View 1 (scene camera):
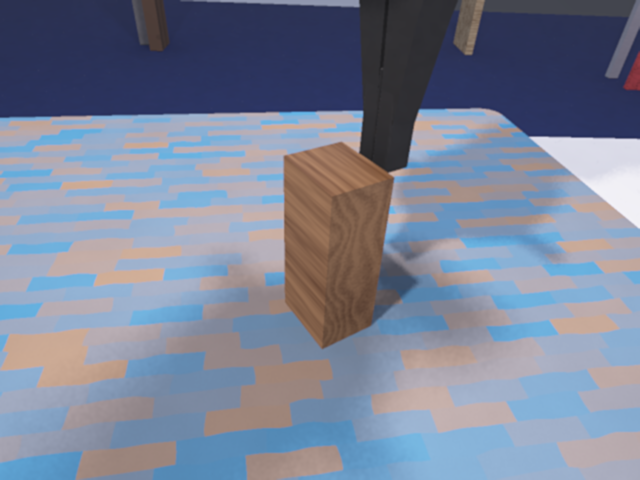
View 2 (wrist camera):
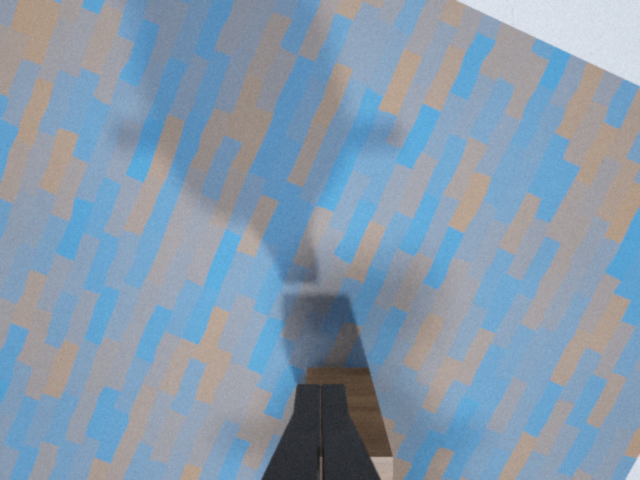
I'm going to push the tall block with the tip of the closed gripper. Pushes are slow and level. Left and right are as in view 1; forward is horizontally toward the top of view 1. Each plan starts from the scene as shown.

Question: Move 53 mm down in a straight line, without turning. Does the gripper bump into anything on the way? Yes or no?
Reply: No

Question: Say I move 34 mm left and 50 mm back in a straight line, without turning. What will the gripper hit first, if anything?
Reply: The tall block

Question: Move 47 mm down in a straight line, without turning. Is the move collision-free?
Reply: Yes.

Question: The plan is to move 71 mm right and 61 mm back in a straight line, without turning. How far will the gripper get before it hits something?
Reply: All the way
